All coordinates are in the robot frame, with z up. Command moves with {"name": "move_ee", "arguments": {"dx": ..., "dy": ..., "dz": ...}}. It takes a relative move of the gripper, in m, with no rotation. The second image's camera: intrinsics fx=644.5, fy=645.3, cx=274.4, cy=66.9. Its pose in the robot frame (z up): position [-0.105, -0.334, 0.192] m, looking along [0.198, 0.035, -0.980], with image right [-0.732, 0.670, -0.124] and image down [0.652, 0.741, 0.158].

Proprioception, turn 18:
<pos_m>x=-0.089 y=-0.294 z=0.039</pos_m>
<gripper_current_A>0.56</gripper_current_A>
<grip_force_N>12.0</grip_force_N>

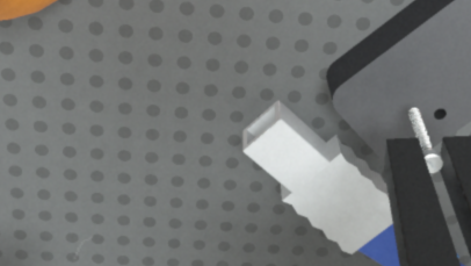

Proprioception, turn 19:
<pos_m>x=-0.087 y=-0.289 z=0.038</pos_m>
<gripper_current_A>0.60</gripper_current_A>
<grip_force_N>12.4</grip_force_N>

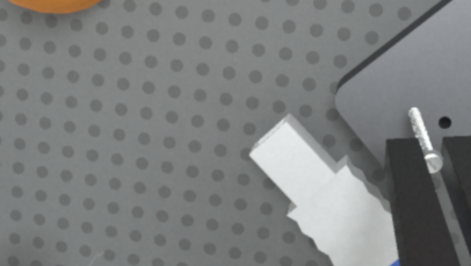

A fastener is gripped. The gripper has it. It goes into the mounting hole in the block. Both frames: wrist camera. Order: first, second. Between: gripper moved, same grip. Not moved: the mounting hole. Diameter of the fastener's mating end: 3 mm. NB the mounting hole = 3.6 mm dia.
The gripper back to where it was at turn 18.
{"name": "move_ee", "arguments": {"dx": -0.002, "dy": -0.005, "dz": 0.001}}
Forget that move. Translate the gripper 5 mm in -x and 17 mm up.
{"name": "move_ee", "arguments": {"dx": -0.005, "dy": 0.000, "dz": 0.017}}
